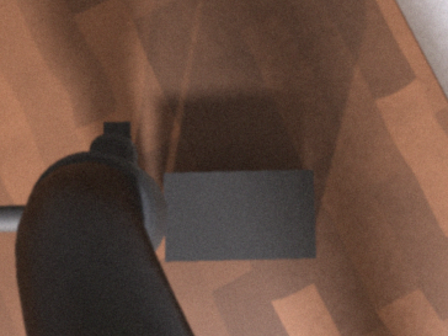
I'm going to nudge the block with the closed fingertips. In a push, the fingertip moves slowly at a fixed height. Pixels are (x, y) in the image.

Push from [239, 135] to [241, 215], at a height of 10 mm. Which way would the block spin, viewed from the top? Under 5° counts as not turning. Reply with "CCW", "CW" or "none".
none
